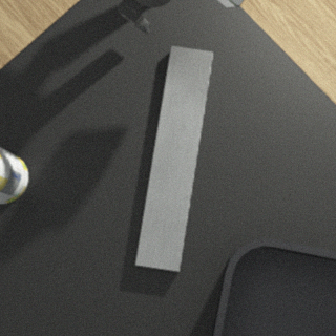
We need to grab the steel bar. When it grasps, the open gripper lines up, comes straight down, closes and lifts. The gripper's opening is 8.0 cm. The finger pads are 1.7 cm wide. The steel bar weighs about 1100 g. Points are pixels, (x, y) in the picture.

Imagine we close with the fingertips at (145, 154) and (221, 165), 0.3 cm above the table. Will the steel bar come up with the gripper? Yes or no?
Yes
